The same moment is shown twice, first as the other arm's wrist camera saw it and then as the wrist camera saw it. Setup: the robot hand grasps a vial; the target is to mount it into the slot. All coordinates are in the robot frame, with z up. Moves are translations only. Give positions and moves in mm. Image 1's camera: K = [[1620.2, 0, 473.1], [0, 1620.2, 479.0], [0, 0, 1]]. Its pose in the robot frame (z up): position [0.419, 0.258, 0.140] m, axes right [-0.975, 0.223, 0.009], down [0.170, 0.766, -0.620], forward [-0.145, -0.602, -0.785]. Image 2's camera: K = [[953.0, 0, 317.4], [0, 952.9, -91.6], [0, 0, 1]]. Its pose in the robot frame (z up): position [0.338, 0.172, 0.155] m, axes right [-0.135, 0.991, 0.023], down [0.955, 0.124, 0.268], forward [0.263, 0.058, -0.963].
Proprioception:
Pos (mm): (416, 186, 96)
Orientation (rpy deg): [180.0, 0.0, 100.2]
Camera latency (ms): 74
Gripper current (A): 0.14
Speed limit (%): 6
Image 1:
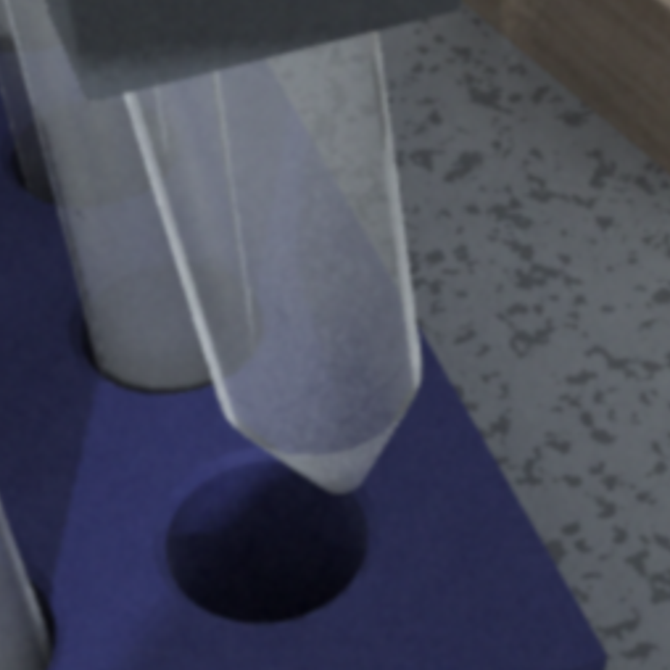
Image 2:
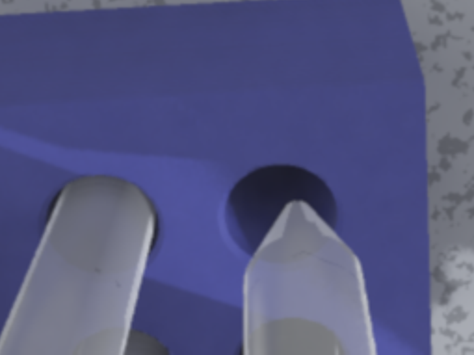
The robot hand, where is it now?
(416, 186, 96)

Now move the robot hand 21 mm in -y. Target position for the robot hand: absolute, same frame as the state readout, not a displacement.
(416, 165, 96)

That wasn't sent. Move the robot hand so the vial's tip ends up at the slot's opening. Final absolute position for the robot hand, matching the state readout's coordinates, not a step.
(422, 185, 88)
